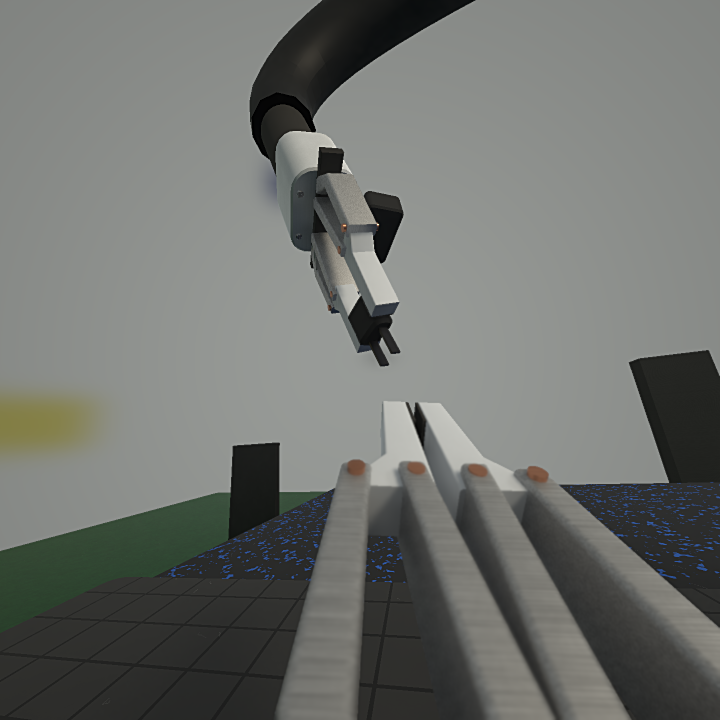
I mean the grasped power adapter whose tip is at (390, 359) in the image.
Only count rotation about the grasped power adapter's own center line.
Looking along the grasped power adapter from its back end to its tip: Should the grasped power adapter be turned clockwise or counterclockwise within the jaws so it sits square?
Clockwise
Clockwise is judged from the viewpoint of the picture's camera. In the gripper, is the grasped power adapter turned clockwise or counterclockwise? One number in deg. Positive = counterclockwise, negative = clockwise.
-15
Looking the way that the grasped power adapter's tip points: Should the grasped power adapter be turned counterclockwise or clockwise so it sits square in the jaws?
Clockwise
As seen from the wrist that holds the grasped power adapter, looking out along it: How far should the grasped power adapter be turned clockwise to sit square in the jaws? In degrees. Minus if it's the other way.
+15
